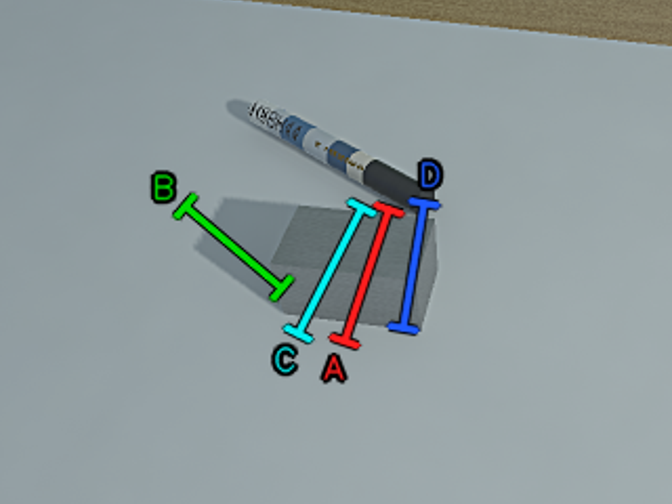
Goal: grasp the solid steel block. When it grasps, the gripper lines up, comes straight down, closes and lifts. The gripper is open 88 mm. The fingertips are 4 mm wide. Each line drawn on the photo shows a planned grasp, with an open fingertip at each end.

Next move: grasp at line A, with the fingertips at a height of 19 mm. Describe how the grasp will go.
It's held firmly, and lifts cleanly.
